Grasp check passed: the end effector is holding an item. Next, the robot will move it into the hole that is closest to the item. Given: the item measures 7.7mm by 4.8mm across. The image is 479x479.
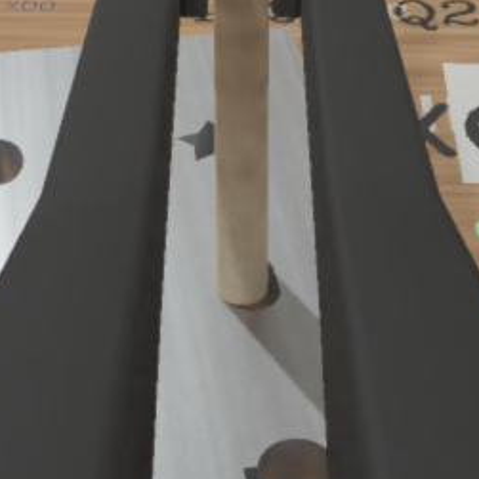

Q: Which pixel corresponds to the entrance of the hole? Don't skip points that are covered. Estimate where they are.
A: (249, 281)

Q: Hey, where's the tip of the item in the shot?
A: (242, 278)

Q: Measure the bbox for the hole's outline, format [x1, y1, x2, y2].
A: [220, 254, 278, 309]

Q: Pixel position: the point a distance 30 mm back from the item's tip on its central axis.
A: (241, 7)

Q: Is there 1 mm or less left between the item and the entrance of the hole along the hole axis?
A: Yes

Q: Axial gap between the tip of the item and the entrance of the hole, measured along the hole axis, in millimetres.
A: 0.2 mm

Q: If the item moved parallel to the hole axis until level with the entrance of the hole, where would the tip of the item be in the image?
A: (242, 279)

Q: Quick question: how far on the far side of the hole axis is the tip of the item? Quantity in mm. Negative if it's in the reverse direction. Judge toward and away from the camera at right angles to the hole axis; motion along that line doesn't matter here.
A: 0.3

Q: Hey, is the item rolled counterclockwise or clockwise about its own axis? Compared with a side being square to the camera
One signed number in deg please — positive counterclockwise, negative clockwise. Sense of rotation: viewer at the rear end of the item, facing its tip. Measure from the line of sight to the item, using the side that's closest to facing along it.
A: -0.1

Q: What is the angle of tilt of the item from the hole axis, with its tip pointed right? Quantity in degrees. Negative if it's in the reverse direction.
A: 0.2

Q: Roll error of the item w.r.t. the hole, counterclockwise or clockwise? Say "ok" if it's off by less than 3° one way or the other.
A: Clockwise

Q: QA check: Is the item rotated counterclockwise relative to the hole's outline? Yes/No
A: No

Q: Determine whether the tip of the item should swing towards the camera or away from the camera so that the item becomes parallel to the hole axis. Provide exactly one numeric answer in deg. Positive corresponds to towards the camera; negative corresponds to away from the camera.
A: -0.6

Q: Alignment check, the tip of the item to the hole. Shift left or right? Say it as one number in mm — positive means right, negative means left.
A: 0.7

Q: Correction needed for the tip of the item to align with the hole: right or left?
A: Right
